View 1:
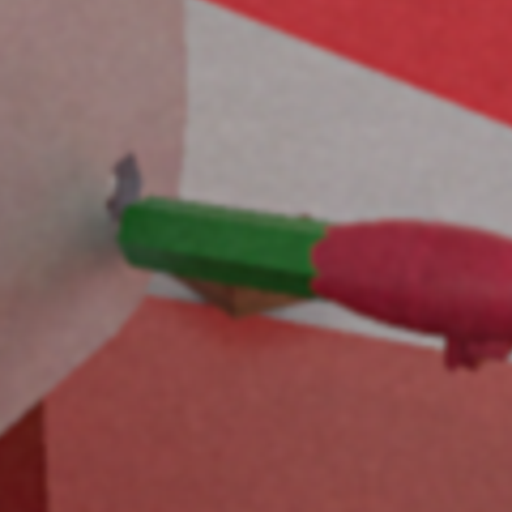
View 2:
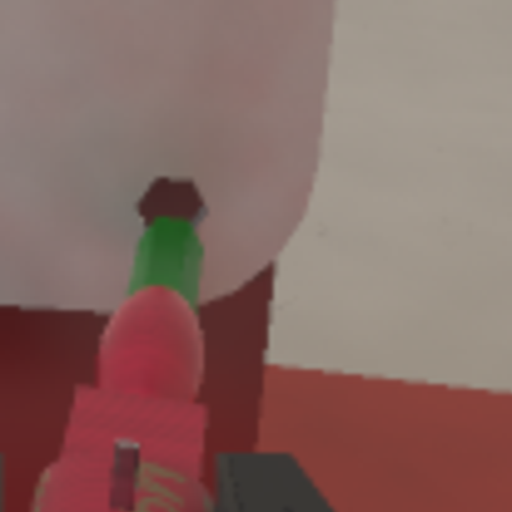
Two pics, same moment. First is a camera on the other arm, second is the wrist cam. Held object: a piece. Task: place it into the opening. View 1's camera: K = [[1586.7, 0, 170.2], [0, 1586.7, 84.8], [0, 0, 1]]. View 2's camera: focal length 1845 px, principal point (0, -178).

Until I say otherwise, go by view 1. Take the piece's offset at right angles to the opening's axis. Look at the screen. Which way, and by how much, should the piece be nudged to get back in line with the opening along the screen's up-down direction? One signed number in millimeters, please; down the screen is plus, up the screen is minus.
-3 mm
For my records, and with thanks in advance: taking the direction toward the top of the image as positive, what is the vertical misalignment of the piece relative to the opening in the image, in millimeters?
-3 mm
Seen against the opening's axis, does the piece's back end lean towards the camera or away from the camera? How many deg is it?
Towards, 9°
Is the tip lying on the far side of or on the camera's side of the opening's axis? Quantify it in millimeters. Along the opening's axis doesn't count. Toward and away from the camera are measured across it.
Far side, 1 mm
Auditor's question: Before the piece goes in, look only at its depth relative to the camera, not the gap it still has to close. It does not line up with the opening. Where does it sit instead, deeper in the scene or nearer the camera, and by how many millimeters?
Deeper in the scene, 1 mm
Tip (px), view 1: (134, 230)
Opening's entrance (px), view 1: (125, 193)
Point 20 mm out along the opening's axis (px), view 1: (358, 217)
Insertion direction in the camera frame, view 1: [-0.92, -0.07, 0.39]
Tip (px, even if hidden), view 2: (171, 242)
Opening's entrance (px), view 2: (172, 209)
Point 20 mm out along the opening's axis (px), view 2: (193, 295)
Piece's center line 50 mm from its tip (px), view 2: (126, 495)
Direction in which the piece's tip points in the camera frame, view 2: [0.16, -0.14, 0.98]
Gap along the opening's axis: 1 mm
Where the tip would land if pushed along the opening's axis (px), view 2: (171, 240)
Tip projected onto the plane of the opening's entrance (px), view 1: (127, 229)
